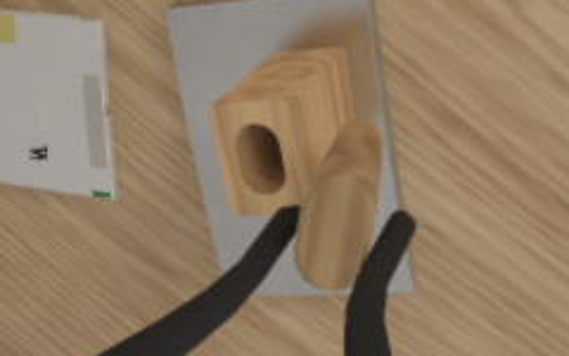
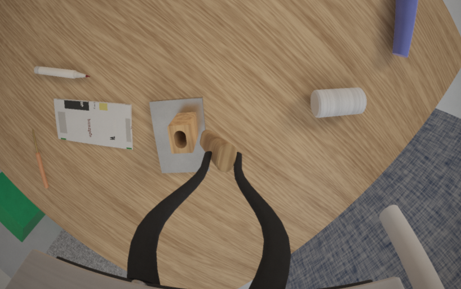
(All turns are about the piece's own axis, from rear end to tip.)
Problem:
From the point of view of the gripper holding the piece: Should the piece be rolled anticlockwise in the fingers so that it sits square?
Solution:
Yes
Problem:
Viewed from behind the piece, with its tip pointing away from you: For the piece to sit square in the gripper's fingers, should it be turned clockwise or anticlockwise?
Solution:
Anticlockwise
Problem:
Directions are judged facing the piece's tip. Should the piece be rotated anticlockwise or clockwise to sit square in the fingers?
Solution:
Clockwise
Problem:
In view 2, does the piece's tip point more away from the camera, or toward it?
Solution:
Away
